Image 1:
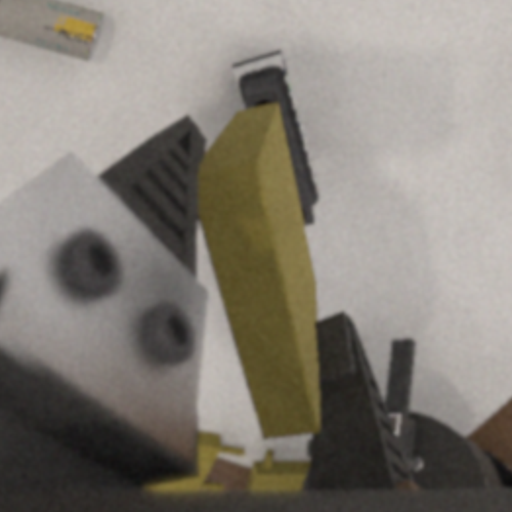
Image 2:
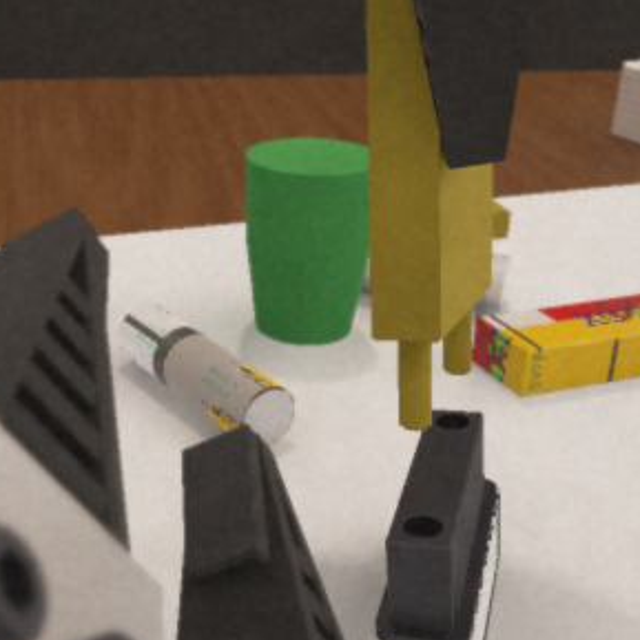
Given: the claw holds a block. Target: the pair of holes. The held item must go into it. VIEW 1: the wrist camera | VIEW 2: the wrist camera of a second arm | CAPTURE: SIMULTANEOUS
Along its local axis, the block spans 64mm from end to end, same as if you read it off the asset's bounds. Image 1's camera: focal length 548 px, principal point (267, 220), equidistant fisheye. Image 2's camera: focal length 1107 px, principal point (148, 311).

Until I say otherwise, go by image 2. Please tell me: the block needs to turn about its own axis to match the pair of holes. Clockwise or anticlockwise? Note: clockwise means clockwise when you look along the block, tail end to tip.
anticlockwise
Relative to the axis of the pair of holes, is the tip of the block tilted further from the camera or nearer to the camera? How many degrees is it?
11 deg nearer
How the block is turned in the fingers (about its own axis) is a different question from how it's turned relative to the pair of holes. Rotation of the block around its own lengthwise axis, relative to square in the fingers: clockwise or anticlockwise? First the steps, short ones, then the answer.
Across its tip, its midline runs from (423, 396) to (452, 398)
Square in the fingers, that would run from (423, 398) to (452, 397)
So it's rolled about 20° clockwise
=> clockwise
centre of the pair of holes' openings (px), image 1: (281, 164)
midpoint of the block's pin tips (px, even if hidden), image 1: (281, 184)
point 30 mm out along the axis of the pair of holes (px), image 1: (282, 225)
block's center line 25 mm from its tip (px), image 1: (276, 220)
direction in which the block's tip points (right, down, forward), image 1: [0.07, -0.35, 0.93]
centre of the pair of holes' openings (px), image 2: (438, 470)
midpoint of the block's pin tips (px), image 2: (438, 397)
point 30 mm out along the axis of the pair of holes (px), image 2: (433, 284)
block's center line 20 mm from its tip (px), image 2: (437, 263)
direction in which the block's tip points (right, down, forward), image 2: [0.05, 0.98, 0.18]
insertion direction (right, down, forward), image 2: [0.12, 0.93, 0.36]
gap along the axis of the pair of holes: 11.9 mm
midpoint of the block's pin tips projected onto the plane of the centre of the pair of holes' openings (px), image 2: (440, 468)
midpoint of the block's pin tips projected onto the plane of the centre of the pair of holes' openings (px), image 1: (280, 163)
